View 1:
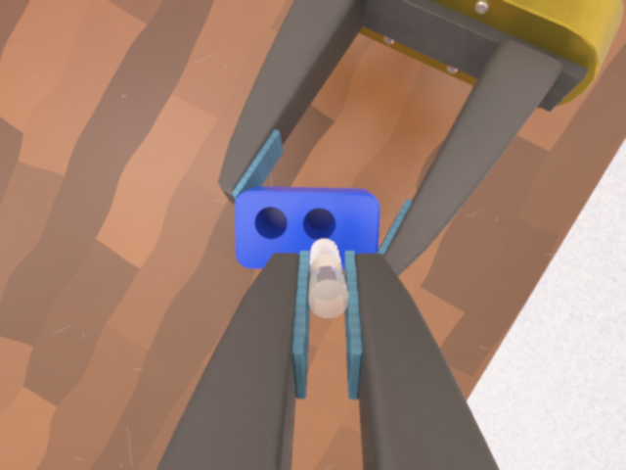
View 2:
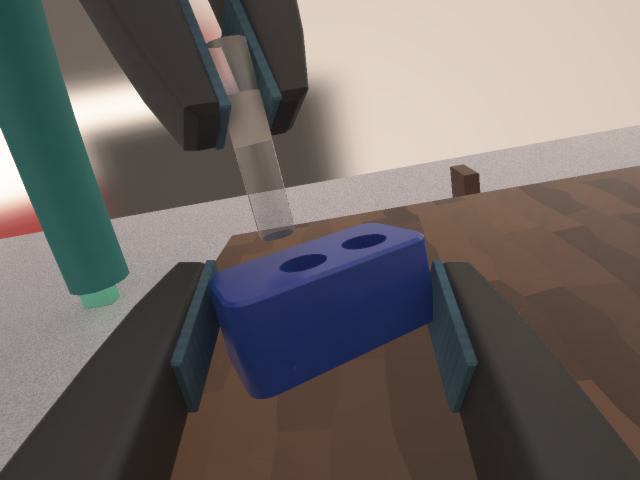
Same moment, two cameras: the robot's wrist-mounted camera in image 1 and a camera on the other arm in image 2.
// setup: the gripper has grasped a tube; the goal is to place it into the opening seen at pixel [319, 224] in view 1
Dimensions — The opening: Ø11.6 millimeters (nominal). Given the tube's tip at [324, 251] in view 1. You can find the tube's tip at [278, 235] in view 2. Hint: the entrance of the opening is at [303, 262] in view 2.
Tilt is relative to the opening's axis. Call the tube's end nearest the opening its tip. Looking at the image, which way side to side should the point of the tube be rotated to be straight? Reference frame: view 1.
Right

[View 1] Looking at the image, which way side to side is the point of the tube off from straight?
Left

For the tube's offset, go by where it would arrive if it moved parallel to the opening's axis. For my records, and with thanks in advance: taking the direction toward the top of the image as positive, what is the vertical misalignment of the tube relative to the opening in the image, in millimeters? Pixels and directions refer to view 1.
-8.2 mm

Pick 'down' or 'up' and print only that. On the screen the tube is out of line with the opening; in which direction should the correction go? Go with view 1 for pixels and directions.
up

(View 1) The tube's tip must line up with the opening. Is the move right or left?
left

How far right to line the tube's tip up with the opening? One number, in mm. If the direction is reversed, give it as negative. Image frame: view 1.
-1.8
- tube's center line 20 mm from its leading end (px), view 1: [325, 267]
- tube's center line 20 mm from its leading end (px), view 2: [256, 155]
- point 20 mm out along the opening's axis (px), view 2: [283, 179]
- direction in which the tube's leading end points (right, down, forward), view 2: [0.23, 0.94, 0.24]
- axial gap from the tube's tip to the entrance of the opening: 6.2 mm
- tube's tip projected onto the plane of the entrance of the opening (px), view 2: [283, 258]
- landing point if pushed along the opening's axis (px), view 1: [324, 247]
